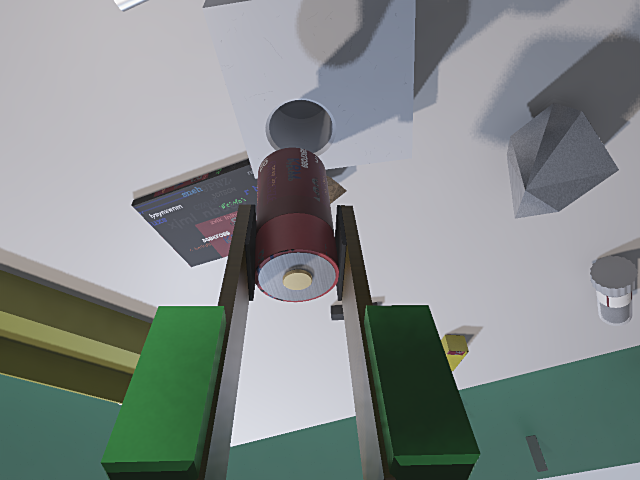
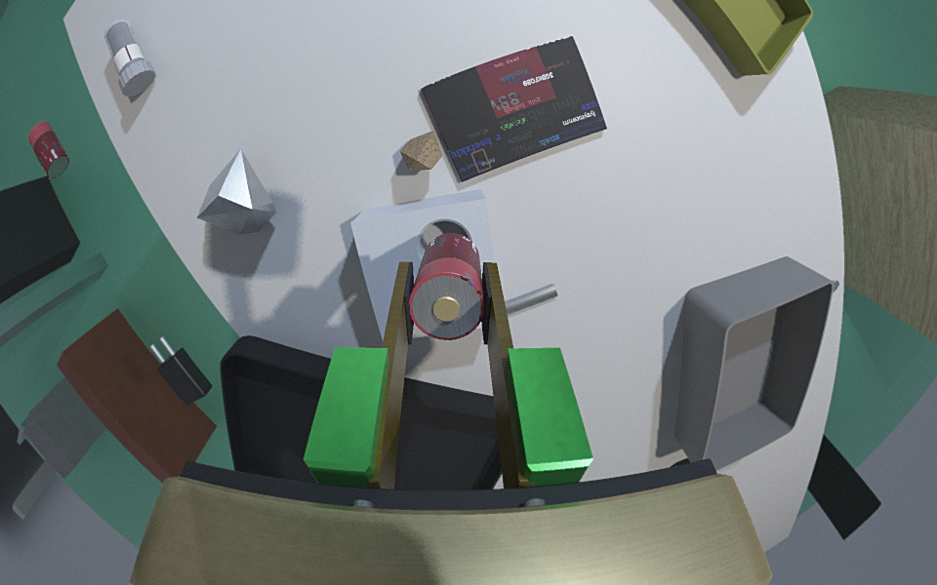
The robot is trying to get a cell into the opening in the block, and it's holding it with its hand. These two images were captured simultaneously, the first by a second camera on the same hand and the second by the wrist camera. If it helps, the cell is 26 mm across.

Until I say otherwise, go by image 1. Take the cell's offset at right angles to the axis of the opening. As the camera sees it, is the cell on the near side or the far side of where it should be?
the far side
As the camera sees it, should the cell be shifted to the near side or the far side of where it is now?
the near side
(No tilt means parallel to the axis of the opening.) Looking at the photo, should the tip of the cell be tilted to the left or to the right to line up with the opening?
To the right.
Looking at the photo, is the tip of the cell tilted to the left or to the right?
To the left.
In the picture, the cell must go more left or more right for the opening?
More right
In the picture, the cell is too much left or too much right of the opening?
Too much left
